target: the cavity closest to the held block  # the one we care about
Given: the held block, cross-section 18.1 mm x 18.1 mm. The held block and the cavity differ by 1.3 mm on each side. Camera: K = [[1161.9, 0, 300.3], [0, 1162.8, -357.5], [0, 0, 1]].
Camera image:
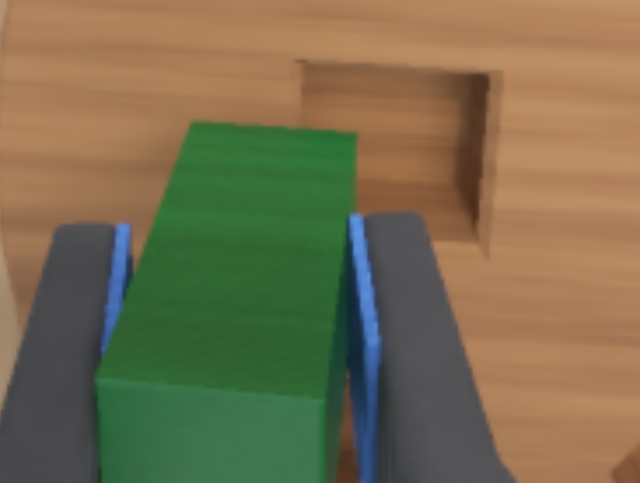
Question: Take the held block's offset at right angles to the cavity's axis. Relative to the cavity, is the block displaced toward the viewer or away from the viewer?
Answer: Away from the viewer
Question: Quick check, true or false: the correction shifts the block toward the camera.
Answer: True
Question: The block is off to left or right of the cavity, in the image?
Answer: Left
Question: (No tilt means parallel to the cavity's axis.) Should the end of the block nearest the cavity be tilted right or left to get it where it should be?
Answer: left
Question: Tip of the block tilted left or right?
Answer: Right
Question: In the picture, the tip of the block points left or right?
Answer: right
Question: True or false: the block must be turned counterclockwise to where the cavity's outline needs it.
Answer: False
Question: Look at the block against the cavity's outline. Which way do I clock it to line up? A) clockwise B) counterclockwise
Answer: A
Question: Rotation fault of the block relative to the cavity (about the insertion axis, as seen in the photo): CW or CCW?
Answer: CCW
